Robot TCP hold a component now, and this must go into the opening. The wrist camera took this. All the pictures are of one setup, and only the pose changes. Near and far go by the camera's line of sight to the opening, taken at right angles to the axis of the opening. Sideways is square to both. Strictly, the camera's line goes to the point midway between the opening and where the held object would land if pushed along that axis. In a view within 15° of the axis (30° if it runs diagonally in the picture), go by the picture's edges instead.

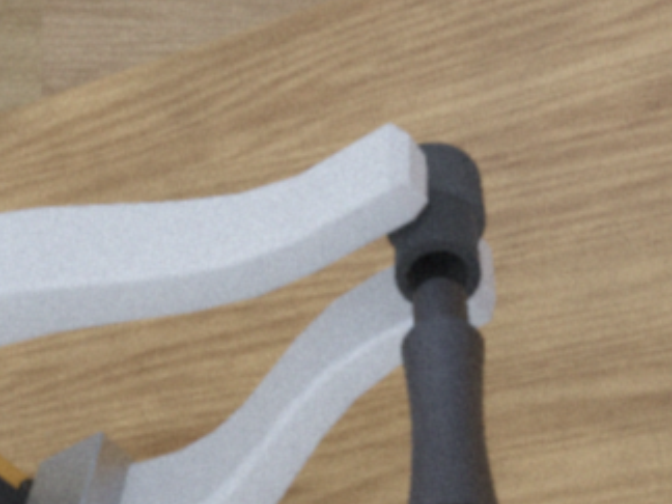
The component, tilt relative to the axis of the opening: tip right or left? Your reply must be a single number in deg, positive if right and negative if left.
0

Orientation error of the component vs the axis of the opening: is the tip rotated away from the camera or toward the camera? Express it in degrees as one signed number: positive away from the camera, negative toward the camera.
0

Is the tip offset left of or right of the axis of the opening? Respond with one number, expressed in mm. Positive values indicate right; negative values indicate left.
0.0

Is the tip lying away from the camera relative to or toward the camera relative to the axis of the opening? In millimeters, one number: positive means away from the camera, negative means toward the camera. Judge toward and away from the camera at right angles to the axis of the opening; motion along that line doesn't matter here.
0.0
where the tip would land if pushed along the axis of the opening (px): [438, 276]

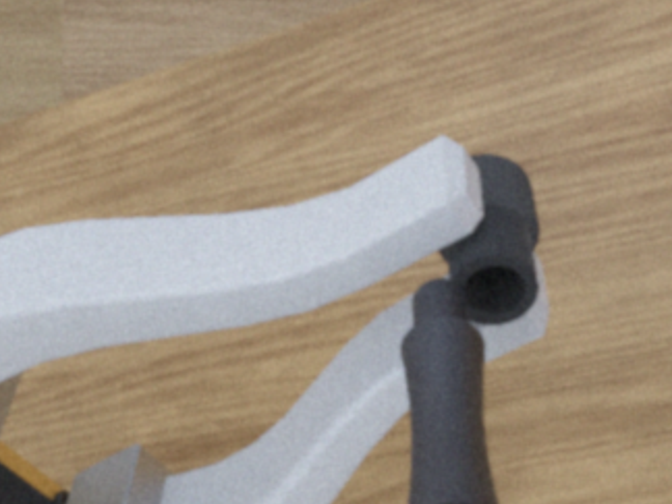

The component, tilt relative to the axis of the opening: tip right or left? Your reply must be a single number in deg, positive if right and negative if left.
0

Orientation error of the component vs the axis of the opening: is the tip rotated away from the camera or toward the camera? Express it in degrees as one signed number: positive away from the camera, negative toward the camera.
0

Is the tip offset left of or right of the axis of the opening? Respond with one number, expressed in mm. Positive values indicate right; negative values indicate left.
-7.3

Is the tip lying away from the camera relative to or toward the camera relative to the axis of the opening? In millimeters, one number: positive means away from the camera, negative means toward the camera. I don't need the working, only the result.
-1.1
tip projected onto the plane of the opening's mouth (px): [439, 290]

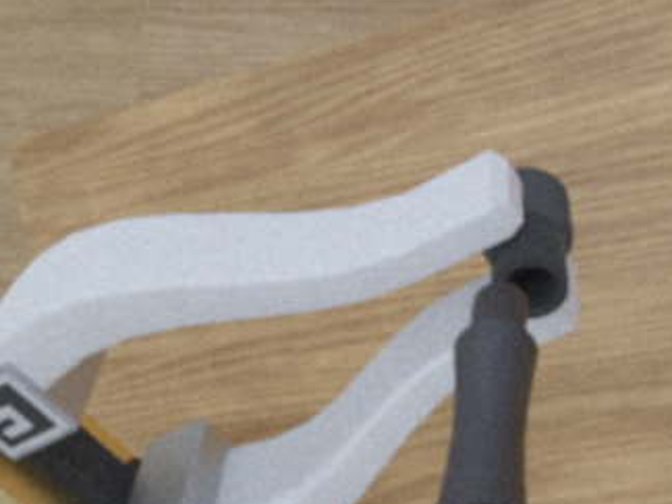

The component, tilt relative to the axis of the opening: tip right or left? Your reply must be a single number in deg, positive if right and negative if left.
+4

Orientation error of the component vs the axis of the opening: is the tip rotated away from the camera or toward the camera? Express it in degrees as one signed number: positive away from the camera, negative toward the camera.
+1

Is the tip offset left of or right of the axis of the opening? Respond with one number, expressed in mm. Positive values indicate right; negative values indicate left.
-4.2

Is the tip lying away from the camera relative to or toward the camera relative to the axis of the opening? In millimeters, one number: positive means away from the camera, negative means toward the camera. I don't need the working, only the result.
-11.9
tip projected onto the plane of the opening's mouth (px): [497, 225]

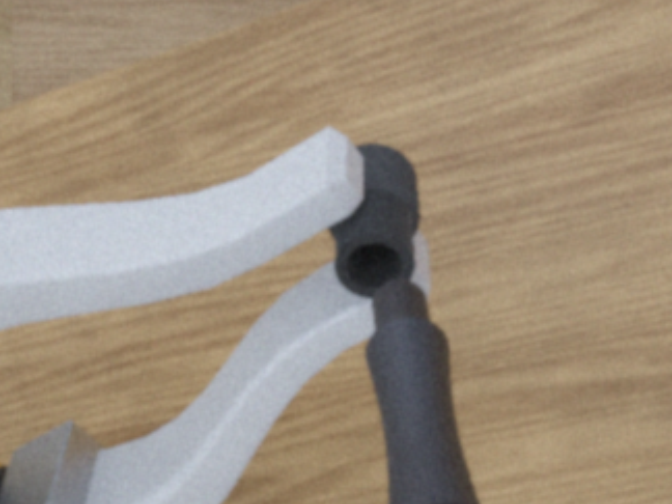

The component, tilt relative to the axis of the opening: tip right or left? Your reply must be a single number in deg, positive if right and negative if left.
-4

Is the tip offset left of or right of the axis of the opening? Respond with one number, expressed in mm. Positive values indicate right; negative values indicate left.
+3.2

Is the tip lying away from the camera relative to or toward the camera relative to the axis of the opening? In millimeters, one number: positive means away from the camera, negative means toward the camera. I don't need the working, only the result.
-6.8
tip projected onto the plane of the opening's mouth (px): [394, 227]

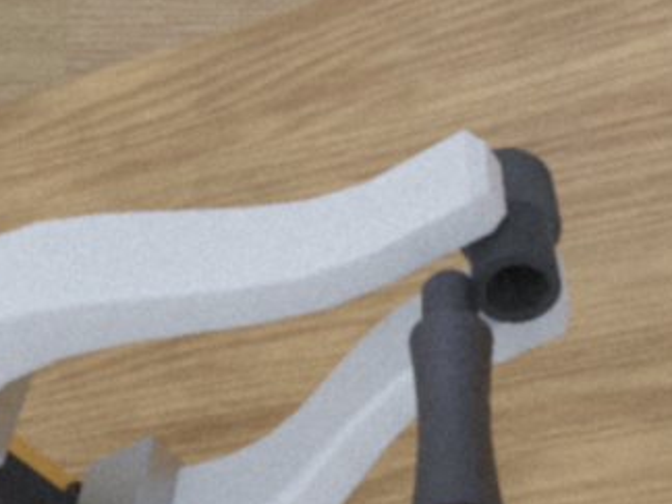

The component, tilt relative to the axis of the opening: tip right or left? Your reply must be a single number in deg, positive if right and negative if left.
+1

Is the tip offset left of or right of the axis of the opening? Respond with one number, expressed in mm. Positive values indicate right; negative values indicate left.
-8.8

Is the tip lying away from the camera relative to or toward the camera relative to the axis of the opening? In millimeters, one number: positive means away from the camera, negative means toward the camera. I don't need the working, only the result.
-1.8
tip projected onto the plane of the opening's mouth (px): [448, 287]

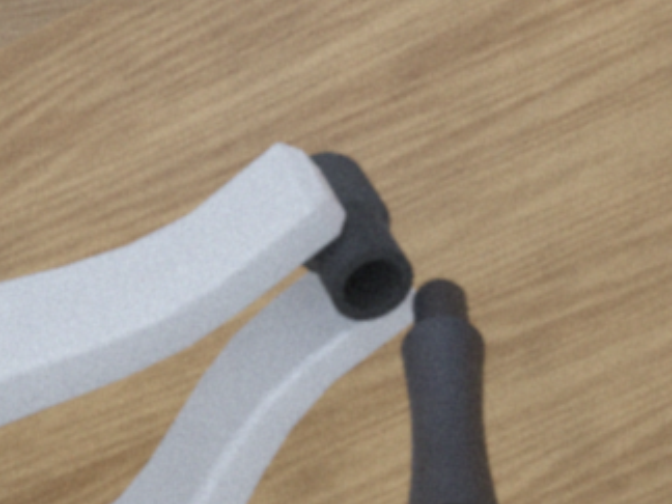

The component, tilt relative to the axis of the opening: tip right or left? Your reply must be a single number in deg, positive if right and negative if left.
+18

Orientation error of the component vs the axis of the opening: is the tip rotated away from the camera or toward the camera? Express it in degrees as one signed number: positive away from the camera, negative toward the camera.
+10

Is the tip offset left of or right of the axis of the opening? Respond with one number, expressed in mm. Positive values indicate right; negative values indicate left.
+6.7
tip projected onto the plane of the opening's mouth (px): [424, 274]

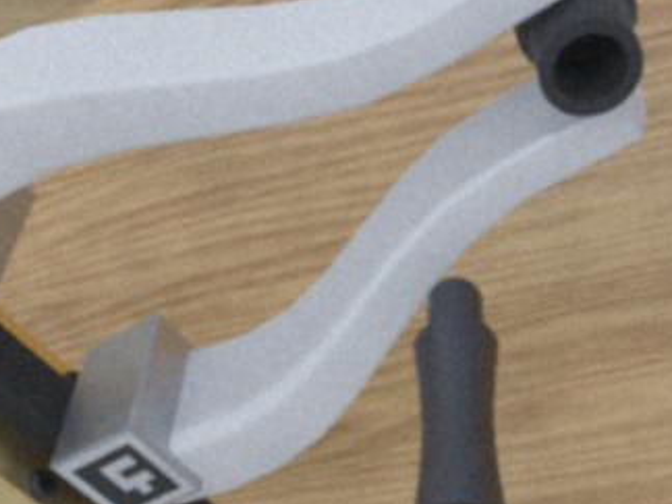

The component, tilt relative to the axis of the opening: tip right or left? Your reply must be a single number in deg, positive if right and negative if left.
+2

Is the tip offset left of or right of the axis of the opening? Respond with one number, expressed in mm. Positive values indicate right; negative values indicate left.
-20.6

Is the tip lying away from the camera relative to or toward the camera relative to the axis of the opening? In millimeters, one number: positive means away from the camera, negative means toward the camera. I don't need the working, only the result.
+27.7
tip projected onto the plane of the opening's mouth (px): [454, 292]

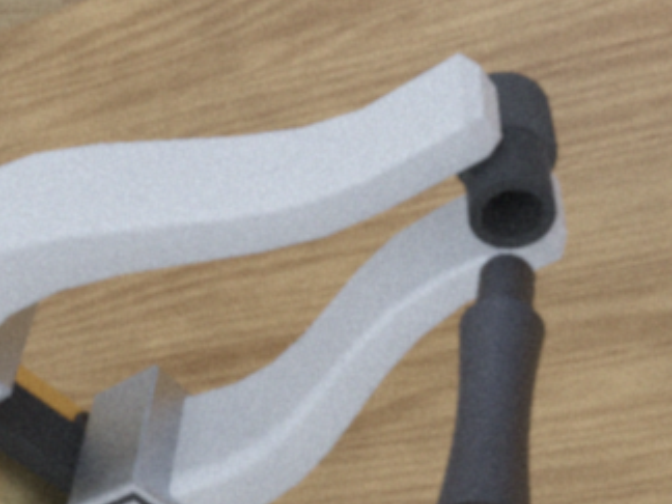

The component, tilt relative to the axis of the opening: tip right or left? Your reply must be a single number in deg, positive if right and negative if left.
+8

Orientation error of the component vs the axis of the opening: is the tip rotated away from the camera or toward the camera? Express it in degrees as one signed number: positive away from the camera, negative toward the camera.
+2

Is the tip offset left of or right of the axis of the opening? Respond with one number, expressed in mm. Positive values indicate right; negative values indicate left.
-1.5

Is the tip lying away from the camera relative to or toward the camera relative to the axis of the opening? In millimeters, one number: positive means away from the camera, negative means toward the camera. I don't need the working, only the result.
+2.1
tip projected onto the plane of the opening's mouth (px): [502, 229]
